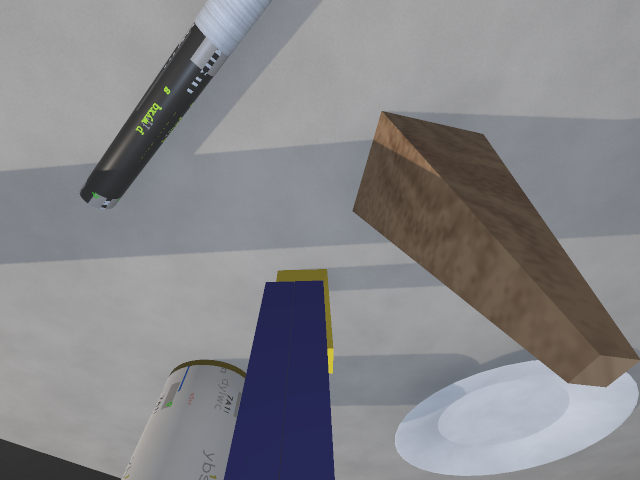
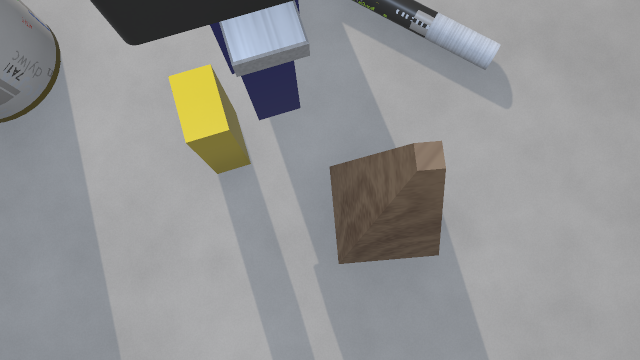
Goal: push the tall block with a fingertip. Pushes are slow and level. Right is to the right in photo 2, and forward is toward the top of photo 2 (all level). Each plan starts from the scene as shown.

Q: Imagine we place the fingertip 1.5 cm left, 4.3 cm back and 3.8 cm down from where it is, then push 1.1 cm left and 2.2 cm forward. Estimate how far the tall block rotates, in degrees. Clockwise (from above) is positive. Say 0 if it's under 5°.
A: 0

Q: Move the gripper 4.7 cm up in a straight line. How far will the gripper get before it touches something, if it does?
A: All the way

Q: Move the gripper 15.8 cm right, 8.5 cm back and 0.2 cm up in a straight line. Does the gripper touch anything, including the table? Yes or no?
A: Yes

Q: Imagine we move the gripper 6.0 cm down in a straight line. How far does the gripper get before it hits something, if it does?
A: About 5.1 cm
